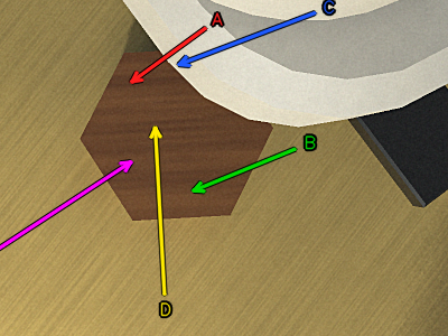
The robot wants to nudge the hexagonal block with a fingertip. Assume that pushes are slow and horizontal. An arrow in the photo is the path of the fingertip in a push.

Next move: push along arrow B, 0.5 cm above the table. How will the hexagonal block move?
It slides, and turns clockwise by about 25° (seen from above).
